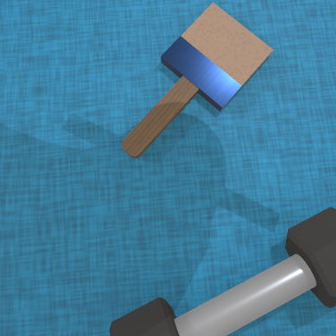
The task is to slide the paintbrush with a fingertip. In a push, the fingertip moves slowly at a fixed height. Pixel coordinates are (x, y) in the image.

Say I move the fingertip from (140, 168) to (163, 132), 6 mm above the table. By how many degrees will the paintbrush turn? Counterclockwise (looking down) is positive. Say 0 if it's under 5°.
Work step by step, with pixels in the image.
In the image, it goes mostly up.
The center of mass is at (199, 74).
The push's line passes through the center of mass.
Pushing up, through the center of mass, slides it with almost no turn.
Answer: 0
